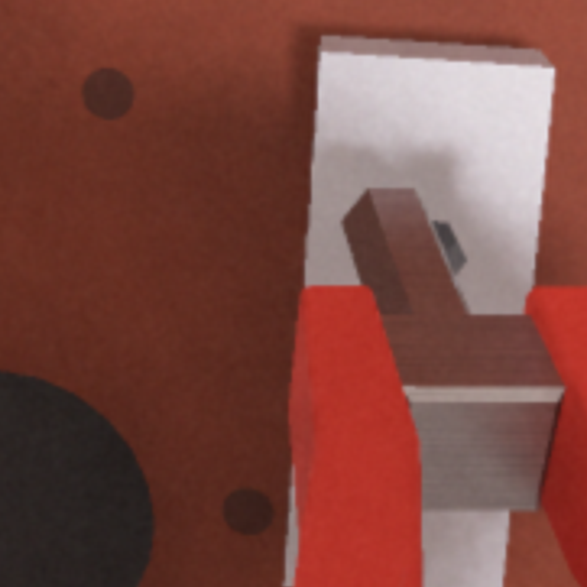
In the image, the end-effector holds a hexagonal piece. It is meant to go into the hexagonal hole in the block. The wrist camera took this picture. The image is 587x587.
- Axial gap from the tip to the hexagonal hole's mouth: 12.9 mm
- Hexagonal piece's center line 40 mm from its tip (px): [472, 454]
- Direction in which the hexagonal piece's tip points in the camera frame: [0.00, -0.44, 0.90]
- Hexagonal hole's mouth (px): [422, 256]

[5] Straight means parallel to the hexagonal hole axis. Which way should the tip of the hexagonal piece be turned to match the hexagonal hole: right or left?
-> Right

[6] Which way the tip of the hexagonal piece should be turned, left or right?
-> It should be turned to the right.
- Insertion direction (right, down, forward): [0.18, -0.17, 0.97]
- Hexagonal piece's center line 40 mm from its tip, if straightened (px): [405, 351]

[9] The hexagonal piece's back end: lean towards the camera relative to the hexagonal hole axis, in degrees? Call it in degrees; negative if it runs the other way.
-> -18

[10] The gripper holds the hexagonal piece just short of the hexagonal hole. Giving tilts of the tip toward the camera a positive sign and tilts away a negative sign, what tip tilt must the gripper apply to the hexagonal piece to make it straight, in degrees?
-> -18°

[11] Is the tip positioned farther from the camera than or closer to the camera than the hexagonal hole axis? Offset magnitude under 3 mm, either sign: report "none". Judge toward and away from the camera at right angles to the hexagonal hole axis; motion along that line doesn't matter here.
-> Closer

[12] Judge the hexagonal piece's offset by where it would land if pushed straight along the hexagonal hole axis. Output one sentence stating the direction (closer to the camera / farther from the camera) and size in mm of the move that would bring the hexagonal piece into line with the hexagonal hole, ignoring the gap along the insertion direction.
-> Move it 10.1 mm farther from the camera.
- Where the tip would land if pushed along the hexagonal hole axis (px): [381, 188]
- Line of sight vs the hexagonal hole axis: 20 degrees
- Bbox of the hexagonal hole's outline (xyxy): [379, 218, 465, 294]
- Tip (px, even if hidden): [385, 219]
